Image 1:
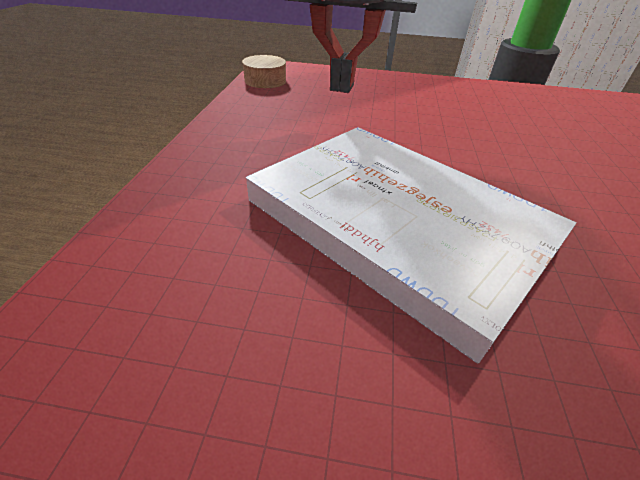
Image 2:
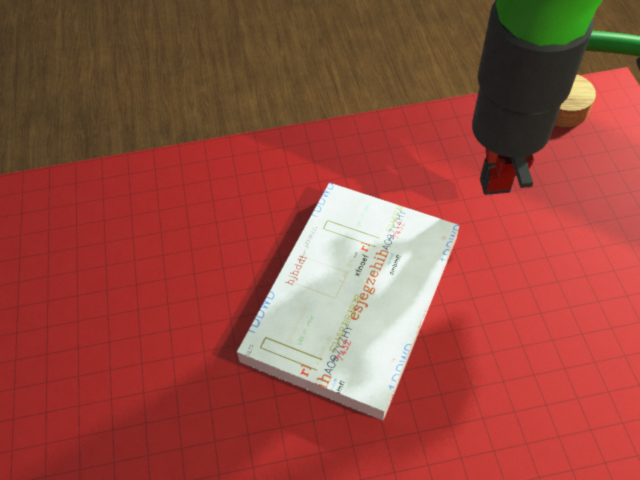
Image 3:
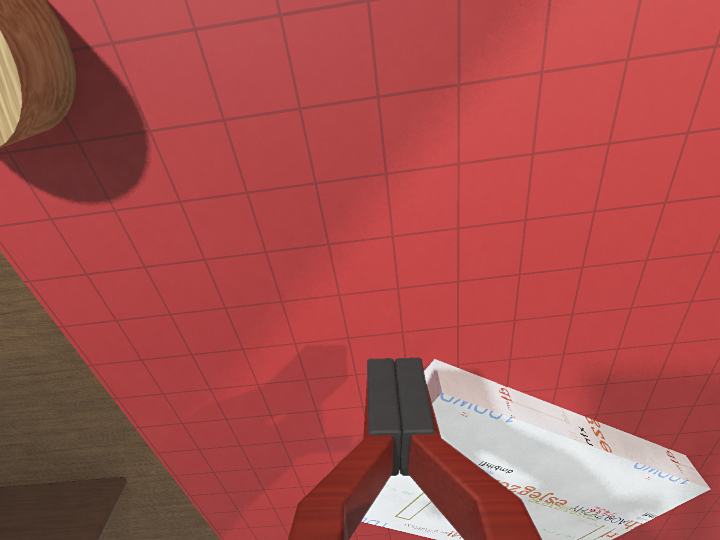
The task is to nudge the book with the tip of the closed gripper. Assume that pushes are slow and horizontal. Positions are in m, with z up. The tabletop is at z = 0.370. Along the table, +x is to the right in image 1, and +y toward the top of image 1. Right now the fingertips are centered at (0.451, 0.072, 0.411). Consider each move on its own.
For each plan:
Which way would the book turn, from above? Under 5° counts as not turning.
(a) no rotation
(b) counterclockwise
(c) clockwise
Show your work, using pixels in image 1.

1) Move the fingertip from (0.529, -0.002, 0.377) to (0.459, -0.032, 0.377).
Center of mass: (400, 210)
Path: (432, 163) to (354, 179)
Looking along the push, its line passes 0.052 m right of the center of mass.
Pushing on the right turns it counterclockwise.
Answer: b

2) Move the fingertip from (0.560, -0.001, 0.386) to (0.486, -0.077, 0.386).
Center of mass: (400, 210)
Path: (471, 154) to (399, 205)
The line of the push goes through the center of mass.
That leaves almost no lever to turn it.
Answer: a
